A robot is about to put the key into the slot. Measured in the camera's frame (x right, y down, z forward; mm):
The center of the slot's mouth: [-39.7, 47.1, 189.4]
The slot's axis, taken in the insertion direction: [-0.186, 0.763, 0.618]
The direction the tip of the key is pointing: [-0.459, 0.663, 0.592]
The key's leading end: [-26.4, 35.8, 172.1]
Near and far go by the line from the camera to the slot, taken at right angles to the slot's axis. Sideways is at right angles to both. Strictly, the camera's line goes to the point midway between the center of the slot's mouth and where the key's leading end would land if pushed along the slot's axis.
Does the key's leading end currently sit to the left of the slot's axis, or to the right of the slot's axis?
Right
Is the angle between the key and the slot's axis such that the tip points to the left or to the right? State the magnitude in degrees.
16 deg left
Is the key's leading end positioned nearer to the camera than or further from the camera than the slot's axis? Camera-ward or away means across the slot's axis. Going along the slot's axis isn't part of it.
Nearer
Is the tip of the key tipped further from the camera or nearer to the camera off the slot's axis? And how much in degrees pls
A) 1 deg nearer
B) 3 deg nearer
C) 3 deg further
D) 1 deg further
C
